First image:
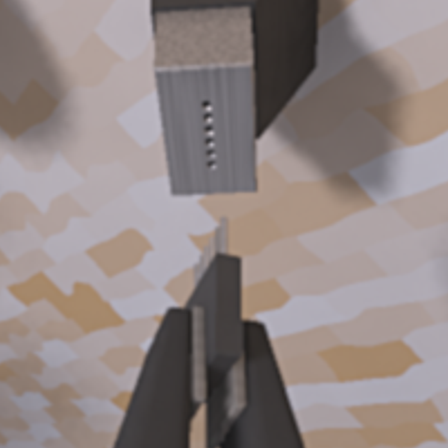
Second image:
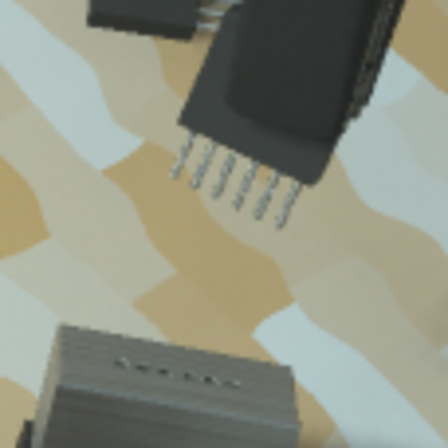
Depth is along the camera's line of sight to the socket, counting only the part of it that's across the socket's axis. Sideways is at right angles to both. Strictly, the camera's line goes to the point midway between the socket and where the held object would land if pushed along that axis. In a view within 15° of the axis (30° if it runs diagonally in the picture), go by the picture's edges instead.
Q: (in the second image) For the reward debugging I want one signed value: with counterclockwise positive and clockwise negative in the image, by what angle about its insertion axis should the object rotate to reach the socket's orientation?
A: 21°

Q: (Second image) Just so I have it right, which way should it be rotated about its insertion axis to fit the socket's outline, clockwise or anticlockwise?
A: Anticlockwise

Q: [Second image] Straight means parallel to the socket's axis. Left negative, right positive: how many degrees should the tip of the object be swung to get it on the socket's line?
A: 8°
